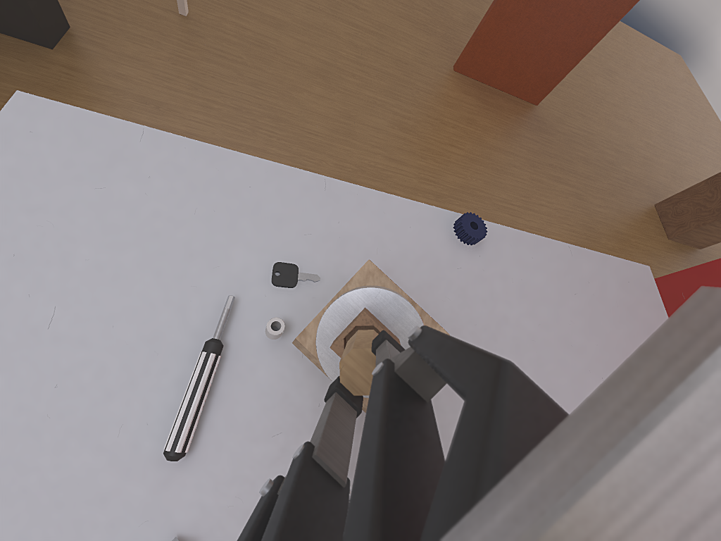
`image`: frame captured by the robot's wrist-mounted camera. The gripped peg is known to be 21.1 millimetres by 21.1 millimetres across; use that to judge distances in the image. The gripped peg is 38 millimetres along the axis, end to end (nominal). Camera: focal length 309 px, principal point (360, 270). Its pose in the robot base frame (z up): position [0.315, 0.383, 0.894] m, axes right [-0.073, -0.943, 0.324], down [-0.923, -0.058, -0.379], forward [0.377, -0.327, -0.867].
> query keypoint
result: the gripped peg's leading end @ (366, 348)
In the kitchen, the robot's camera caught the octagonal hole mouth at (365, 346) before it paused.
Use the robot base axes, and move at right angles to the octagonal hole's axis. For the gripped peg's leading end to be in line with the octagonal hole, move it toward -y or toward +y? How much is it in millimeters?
+y, 1 mm
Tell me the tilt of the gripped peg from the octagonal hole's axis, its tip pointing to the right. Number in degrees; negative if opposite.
0
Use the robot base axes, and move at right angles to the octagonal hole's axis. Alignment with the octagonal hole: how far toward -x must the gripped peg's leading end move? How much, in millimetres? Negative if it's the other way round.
0
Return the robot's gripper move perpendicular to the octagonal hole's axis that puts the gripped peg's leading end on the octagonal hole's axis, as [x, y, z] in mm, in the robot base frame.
[-0.2, 0.9, -0.5]
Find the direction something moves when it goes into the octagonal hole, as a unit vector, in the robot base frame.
[0.39, -0.38, -0.84]
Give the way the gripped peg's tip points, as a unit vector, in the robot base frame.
[0.40, -0.38, -0.83]
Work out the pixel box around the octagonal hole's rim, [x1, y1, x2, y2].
[344, 325, 386, 367]
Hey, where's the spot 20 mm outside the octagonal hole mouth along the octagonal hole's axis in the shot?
(363, 357)
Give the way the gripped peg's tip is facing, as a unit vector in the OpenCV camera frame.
[0.06, -0.03, 1.00]
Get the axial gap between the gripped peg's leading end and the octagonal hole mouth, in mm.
4 mm
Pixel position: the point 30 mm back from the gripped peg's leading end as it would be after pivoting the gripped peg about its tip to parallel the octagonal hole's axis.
(364, 366)
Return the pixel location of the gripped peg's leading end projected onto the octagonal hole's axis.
(364, 348)
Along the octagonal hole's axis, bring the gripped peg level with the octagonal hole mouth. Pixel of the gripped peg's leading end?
(366, 346)
